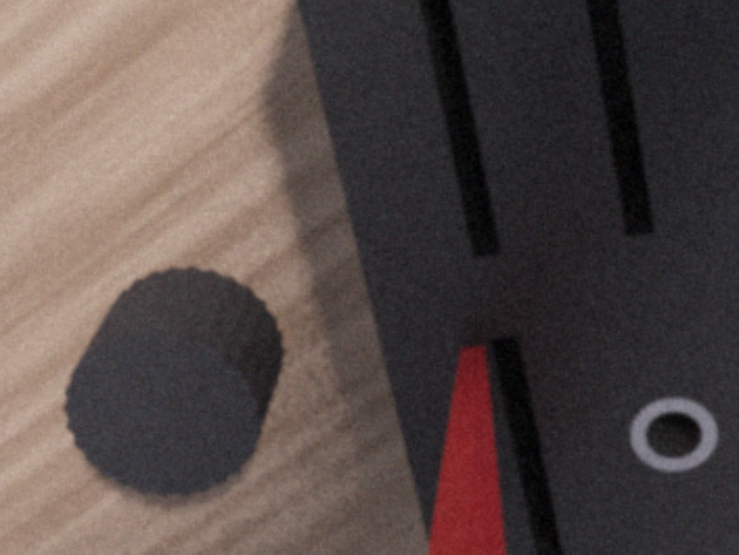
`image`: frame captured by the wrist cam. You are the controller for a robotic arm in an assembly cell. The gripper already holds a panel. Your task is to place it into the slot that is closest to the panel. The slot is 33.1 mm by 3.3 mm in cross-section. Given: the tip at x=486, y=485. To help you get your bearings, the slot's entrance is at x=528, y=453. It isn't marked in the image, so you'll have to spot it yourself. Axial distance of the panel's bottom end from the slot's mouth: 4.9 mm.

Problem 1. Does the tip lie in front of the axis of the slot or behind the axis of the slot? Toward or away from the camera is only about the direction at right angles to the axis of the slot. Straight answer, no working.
Behind
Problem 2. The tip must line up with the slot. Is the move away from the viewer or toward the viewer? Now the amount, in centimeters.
0.1 cm toward
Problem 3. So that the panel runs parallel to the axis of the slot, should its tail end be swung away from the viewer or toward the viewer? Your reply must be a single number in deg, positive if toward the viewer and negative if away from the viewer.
-17
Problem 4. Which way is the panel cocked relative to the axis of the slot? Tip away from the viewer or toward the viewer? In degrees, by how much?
17° away
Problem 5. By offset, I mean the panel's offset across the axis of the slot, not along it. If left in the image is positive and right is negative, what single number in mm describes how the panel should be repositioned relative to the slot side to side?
-5 mm
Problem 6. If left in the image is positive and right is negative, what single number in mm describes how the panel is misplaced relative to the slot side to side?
+5 mm
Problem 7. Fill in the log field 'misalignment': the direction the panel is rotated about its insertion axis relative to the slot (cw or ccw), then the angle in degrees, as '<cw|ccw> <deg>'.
cw 4
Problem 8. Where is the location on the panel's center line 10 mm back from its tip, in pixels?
x=483, y=526
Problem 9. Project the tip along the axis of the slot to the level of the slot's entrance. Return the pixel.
x=489, y=456
